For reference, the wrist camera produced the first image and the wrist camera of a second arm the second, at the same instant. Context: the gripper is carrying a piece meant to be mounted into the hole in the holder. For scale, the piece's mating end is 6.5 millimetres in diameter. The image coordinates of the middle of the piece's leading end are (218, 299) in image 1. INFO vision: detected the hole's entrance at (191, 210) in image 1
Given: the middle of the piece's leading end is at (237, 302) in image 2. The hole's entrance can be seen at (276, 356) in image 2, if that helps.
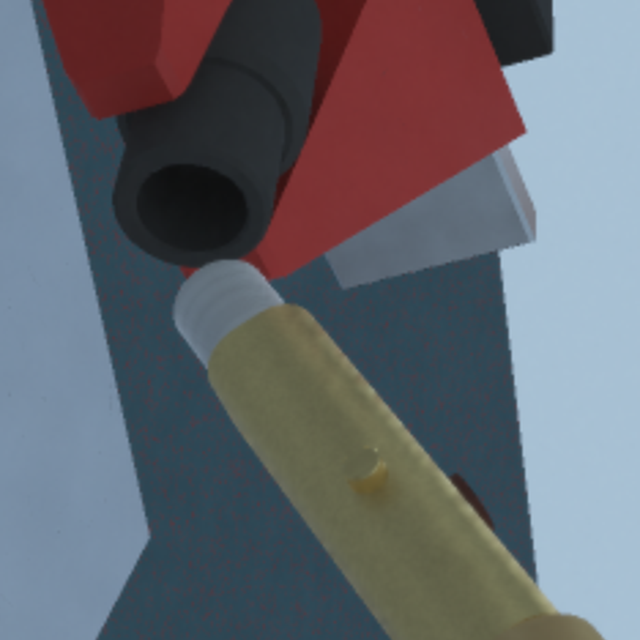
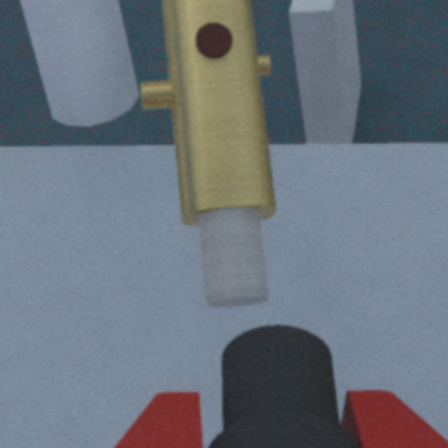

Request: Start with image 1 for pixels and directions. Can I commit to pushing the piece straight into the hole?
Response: Not yet. Tilt the piece's back end 29° to the left and 12° away from the viewer, pivoting on its tip. Shift the piece 2.9 mm to the left and 2.4 mm toward the viewer. Then push it straight in.
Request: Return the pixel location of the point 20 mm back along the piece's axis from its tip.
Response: (354, 474)
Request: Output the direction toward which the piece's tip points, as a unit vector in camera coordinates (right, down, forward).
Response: [-0.53, -0.49, 0.70]
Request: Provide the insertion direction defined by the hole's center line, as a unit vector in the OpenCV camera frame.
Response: [-0.02, -0.61, 0.79]
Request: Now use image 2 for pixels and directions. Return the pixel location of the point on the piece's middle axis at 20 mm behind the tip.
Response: (218, 115)
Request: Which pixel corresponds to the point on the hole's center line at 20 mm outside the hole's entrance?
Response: (266, 208)
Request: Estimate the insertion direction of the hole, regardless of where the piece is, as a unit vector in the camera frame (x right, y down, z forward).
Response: [-0.05, 0.62, -0.79]
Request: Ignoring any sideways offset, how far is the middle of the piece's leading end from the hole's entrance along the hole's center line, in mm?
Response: 5.6 mm
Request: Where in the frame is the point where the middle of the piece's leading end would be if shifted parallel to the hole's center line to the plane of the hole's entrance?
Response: (239, 348)
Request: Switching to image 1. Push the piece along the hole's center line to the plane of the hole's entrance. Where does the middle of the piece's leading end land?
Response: (228, 246)
